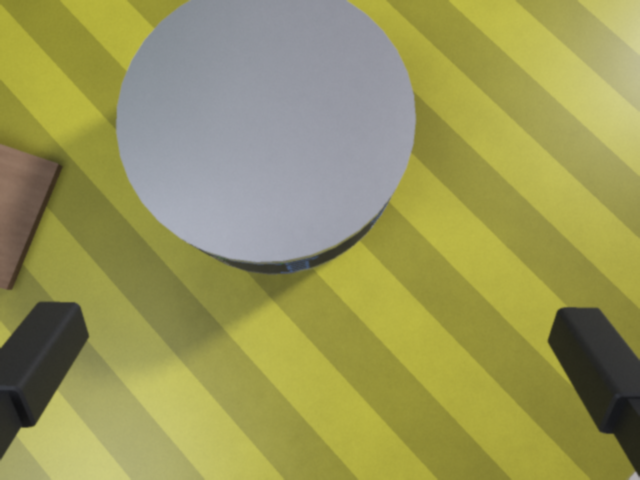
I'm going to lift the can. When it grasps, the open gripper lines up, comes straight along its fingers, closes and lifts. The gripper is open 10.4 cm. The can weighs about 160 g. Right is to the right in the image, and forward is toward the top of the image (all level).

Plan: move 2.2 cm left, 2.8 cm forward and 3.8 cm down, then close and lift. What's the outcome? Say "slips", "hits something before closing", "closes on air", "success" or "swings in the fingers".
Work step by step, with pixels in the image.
Open fingertips: (78, 229) and (414, 232)
Their height above the table: 1.8 cm
Way in: clear.
The fingers overlap it by 2.1 cm from their tips.
They meet a corner or a slope.
That's too steep for friction to hold.
Answer: slips

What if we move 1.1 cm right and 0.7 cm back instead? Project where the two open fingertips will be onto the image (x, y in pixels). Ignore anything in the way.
(131, 351) and (601, 356)

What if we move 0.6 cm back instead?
(83, 347) and (553, 352)

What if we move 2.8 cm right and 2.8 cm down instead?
(232, 320) and (603, 324)

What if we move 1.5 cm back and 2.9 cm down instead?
(131, 374) and (505, 377)

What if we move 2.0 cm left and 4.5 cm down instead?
(88, 320) and (419, 324)

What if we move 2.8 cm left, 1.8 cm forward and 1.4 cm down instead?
(8, 251) and (412, 255)

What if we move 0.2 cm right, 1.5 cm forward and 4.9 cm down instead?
(164, 275) and (482, 279)
